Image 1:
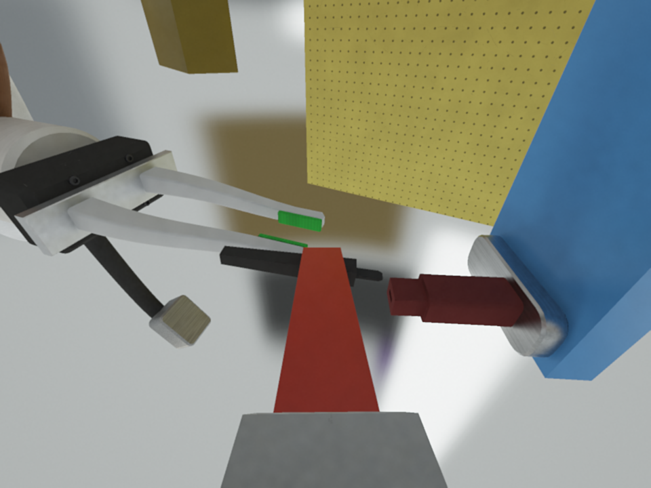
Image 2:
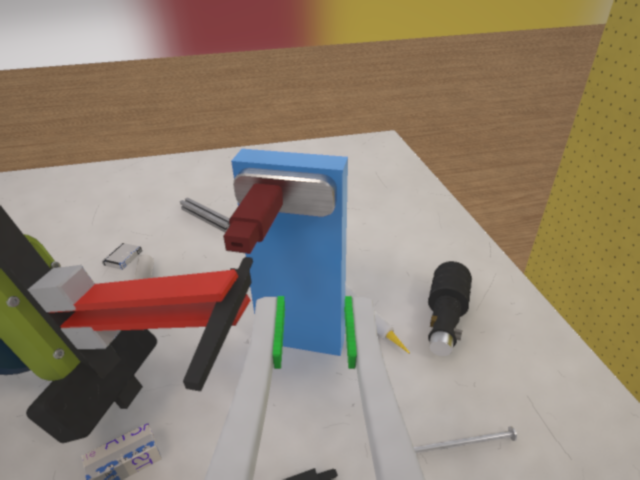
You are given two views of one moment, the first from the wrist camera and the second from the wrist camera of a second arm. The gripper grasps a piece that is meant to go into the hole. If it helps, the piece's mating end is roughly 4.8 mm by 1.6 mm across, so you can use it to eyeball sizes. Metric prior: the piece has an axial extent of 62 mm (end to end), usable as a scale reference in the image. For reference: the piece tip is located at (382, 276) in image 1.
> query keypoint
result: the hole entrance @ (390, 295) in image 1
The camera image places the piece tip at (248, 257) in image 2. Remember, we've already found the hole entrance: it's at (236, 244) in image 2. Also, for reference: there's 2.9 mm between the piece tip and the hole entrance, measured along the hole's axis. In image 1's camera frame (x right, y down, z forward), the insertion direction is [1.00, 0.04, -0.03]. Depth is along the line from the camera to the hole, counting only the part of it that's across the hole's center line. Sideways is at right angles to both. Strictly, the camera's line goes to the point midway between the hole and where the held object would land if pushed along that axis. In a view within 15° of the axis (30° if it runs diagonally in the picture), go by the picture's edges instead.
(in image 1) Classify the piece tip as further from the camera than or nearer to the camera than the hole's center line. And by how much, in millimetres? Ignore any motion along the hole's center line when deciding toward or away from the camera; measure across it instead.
1.5 mm further

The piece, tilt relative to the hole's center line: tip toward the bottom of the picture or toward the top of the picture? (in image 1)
Down

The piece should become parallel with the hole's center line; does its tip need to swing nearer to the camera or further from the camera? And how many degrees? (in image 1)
2 deg nearer

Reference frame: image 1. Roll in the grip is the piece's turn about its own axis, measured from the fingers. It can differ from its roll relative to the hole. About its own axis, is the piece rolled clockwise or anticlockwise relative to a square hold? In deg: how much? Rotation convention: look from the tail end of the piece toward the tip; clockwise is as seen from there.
Unclear from this view: probably between 26 deg clockwise and 3 deg anticlockwise. I'd look again from closer, or from another side.

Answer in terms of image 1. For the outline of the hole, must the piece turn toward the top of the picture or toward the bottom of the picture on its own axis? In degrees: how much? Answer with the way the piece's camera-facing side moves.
Hard to tell from this view: somewhere between 17 deg up and 12 deg down. A closer look or another angle would help.
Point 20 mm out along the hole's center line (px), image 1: (337, 293)
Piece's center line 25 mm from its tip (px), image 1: (317, 267)
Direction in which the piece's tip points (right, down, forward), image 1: [0.99, 0.13, -0.01]
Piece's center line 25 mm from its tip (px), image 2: (229, 301)
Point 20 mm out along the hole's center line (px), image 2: (218, 274)
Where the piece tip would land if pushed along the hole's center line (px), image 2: (251, 253)
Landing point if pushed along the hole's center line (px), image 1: (389, 276)

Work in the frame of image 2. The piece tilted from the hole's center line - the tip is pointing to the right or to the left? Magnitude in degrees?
4 deg left

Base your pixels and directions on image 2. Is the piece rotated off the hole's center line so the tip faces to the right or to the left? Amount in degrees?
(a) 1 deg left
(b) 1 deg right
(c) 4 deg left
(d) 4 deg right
c
